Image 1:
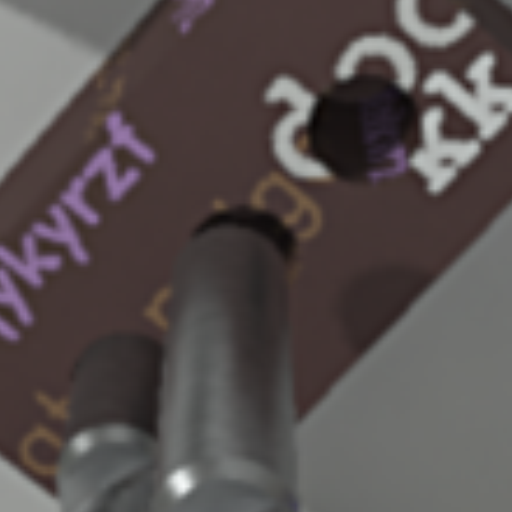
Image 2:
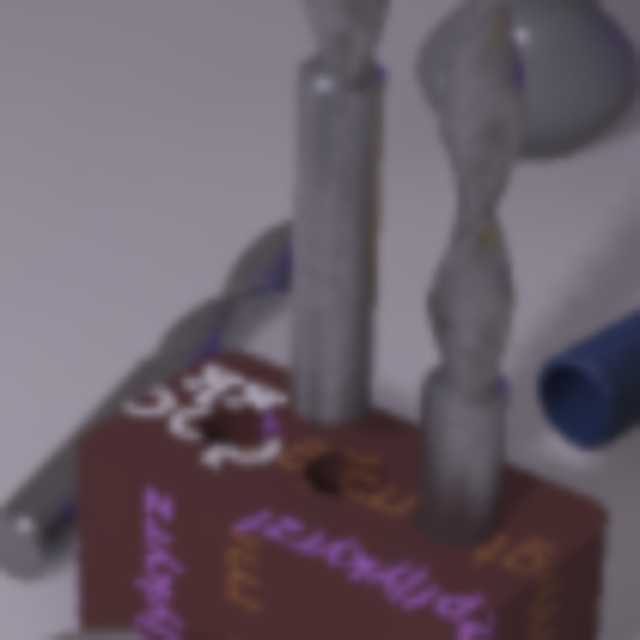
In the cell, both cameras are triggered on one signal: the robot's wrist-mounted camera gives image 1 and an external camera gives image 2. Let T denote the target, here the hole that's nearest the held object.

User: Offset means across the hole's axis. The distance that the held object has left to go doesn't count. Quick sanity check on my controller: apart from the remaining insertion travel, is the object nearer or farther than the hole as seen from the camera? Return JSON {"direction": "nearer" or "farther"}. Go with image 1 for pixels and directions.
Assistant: {"direction": "nearer"}

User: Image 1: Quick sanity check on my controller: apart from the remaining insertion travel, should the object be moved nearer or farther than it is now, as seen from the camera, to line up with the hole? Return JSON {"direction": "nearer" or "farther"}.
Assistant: {"direction": "farther"}

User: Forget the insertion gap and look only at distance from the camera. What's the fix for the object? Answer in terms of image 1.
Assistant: Move it away from the camera.

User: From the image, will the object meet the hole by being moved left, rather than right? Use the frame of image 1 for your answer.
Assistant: No

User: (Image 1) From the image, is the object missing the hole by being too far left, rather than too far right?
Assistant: Yes

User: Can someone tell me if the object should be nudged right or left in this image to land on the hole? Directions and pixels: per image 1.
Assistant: It should be nudged right.
